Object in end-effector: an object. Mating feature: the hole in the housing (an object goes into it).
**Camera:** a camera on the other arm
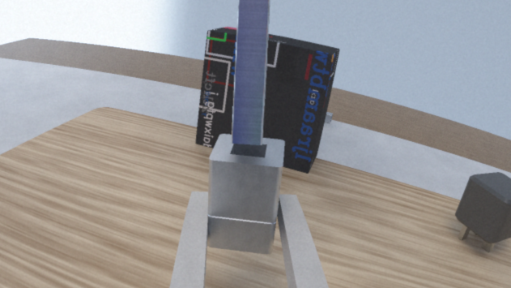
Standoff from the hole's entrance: 3.2 mm
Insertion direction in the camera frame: [-0.05, 0.86, 0.51]
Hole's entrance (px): (249, 149)
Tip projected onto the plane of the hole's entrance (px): (246, 151)
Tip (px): (247, 142)
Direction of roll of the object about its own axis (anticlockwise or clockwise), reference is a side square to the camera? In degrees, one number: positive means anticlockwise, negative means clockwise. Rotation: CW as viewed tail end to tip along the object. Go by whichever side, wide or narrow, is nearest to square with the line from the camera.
-3
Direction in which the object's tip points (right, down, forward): [-0.05, 0.96, 0.27]
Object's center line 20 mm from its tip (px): (250, 82)
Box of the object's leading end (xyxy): [230, 139, 262, 145]
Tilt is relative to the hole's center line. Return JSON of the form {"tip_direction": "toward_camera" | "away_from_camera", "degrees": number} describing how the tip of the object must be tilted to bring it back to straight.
{"tip_direction": "away_from_camera", "degrees": 15}
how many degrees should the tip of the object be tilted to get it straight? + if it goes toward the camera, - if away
-15°
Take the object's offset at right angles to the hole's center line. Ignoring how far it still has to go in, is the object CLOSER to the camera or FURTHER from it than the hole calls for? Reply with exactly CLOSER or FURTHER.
CLOSER
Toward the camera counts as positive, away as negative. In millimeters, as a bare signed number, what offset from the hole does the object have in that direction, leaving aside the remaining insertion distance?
1.9
